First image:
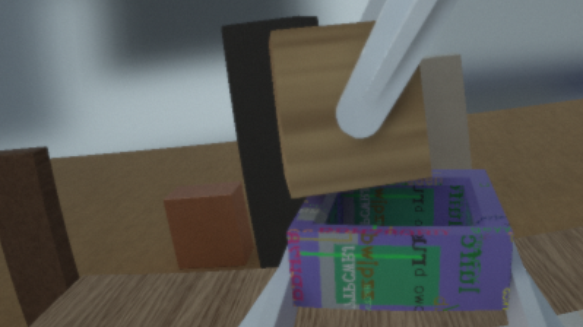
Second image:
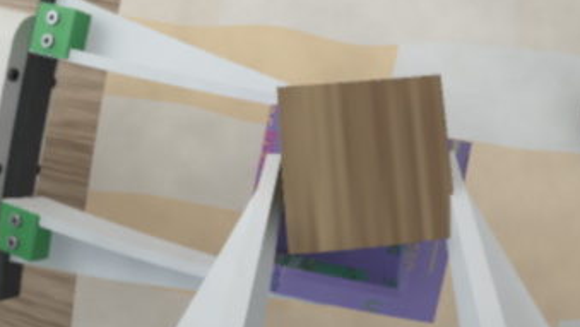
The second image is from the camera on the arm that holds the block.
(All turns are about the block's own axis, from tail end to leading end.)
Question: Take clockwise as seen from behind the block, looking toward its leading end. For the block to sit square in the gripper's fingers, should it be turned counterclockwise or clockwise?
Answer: Clockwise
